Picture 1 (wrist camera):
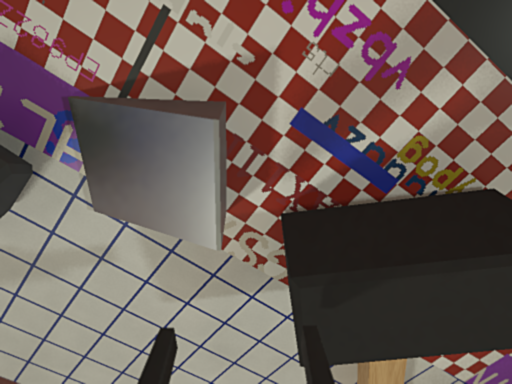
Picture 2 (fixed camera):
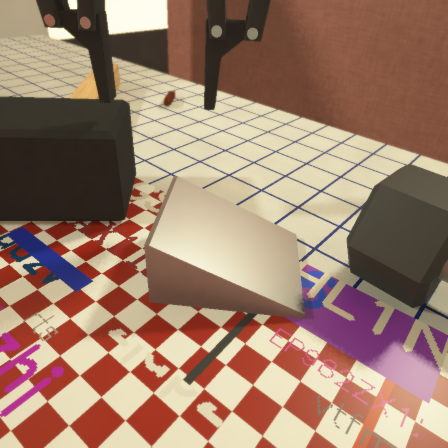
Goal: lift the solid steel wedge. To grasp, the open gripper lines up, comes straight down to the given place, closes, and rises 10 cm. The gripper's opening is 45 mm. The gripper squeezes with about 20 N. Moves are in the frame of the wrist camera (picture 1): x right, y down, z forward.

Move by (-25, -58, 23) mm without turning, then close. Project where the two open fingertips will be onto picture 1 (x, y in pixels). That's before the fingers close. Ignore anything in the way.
(131, 179) and (235, 178)

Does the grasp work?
No

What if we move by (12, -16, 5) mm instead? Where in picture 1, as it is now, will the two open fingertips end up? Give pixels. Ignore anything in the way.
(211, 289) and (331, 287)

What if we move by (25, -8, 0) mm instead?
(245, 316) and (370, 314)
